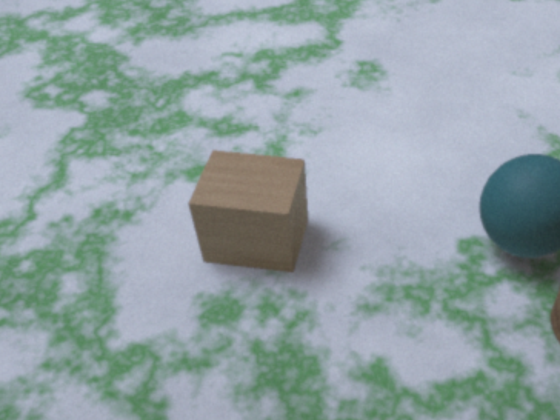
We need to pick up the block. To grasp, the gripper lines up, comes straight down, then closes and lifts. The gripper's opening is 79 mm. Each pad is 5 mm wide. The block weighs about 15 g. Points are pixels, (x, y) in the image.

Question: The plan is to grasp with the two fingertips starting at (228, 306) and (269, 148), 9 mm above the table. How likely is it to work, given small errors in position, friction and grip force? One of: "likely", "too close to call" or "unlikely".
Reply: likely
